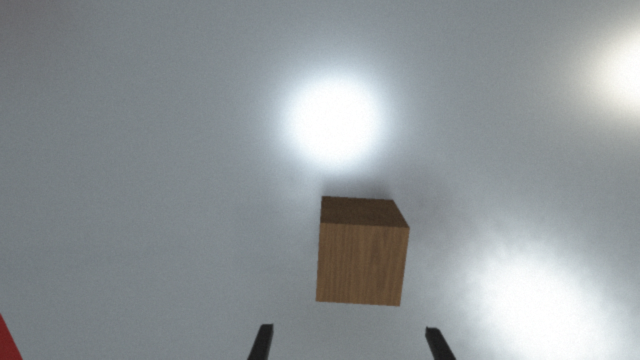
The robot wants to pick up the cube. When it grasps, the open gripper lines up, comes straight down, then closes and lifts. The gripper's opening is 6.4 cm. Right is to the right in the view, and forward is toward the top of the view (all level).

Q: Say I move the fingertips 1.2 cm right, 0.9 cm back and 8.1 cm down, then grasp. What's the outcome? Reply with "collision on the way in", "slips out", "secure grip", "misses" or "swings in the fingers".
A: secure grip

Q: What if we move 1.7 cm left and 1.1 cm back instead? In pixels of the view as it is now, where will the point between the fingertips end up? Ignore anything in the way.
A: (310, 349)

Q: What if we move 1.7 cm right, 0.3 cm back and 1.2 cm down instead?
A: (384, 318)
